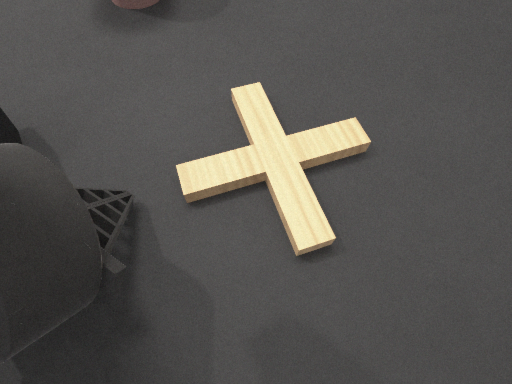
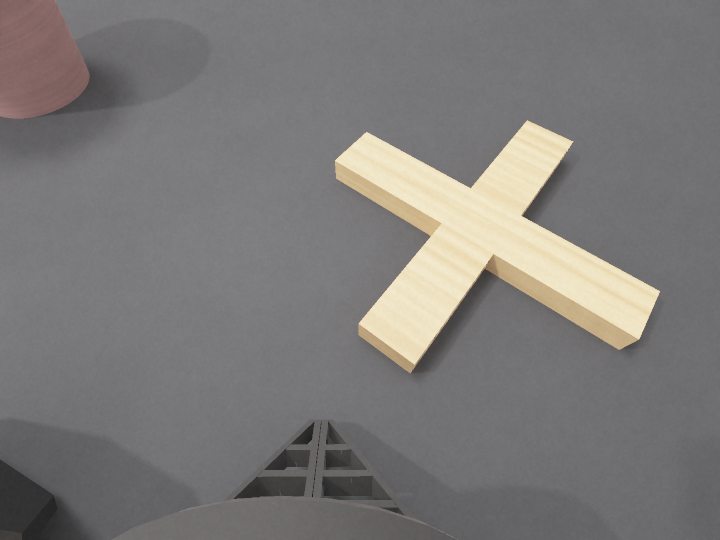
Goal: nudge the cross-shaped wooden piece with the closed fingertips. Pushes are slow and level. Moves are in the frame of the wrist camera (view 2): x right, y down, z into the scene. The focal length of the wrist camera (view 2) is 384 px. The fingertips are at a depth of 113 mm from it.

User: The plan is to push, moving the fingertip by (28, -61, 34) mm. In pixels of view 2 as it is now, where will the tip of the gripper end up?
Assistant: (404, 232)

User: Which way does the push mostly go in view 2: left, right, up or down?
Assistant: up

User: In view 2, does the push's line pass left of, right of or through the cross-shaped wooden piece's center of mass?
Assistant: Left of it

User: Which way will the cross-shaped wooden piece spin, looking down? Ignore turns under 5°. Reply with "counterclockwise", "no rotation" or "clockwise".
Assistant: clockwise
